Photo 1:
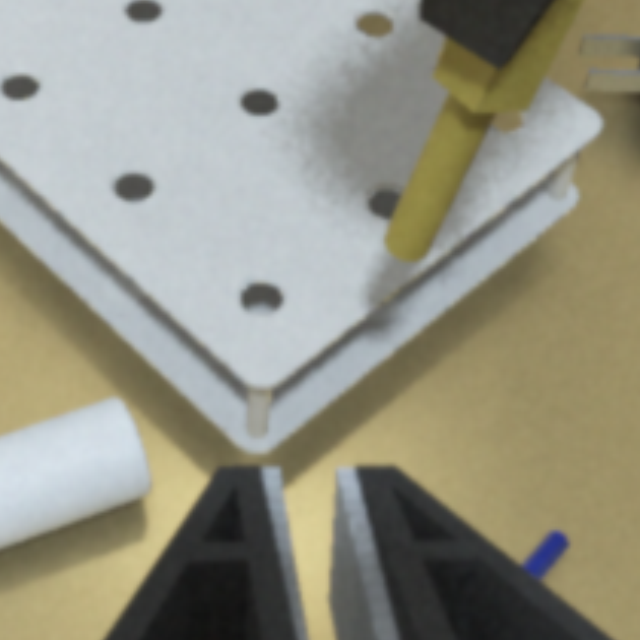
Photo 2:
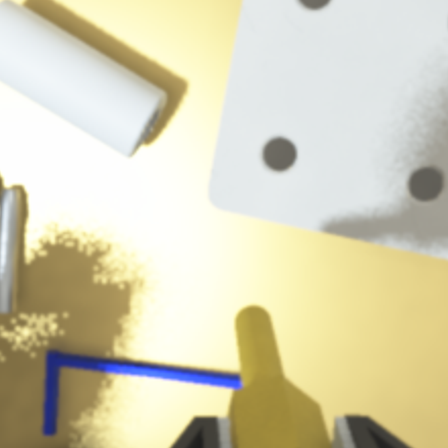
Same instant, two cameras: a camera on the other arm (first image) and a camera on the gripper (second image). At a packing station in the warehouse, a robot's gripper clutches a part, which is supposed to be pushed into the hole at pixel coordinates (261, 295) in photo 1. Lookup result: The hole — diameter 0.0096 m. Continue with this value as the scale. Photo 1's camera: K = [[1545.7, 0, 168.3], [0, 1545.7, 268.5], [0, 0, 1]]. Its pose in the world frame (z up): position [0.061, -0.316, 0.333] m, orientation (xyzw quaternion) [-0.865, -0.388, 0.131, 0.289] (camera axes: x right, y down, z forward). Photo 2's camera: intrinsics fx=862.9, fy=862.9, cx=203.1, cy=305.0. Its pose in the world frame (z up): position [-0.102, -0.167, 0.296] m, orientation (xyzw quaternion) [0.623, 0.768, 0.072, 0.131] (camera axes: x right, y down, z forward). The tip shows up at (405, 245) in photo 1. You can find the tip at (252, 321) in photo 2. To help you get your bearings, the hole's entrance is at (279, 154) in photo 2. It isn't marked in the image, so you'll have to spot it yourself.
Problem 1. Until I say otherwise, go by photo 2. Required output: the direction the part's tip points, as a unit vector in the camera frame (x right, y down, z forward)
[-0.02, -0.39, 0.92]
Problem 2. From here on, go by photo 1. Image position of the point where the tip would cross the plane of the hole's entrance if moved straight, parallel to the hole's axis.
(378, 384)
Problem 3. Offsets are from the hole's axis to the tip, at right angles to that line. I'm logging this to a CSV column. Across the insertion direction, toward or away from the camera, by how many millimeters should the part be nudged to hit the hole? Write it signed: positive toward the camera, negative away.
-19.2
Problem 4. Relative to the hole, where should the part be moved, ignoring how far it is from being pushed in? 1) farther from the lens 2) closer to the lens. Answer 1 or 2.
1
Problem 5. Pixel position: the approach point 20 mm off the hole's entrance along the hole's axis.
(266, 239)
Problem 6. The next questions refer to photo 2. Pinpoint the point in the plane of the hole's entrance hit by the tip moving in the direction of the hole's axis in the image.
(262, 272)
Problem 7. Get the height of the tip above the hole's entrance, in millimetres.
48.1 mm
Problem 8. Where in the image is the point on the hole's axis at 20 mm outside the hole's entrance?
(277, 163)
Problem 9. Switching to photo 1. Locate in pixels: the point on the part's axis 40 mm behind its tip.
(475, 94)
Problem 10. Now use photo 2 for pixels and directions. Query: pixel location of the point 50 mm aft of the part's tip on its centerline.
(273, 435)
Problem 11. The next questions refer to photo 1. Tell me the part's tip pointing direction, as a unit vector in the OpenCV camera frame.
[-0.18, 0.62, 0.77]
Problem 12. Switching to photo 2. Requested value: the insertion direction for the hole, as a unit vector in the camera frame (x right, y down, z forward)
[0.11, -0.27, 0.96]
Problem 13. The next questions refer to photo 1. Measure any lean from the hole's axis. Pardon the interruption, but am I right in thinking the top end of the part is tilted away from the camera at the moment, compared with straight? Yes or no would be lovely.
Yes
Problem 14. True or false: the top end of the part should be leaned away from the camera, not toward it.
False
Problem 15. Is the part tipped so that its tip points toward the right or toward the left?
Its tip points toward the left.
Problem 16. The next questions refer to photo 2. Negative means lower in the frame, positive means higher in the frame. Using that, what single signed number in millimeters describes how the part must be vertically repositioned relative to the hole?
+33.2 mm
